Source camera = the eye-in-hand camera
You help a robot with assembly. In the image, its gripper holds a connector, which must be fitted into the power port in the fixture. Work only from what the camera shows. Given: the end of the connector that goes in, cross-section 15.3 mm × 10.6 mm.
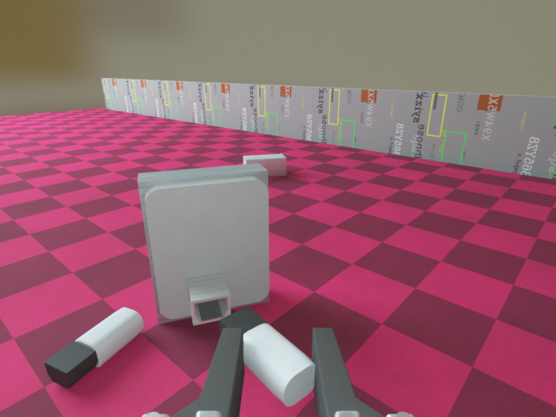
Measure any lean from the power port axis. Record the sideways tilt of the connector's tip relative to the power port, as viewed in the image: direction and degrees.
Left, 20.0°
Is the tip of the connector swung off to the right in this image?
No.
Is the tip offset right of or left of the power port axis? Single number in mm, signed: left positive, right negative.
-8.1
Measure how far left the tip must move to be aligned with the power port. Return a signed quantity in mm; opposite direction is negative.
8.1
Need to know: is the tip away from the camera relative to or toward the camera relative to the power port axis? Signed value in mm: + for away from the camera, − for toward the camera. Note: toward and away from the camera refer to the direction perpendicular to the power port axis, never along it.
-6.4
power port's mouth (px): (211, 309)
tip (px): (234, 322)
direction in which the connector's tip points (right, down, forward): [-0.63, -0.28, 0.72]
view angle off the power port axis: 36.9°
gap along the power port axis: 22.7 mm
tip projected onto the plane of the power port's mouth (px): (224, 294)
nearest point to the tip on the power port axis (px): (219, 339)
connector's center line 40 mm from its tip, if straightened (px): (258, 393)
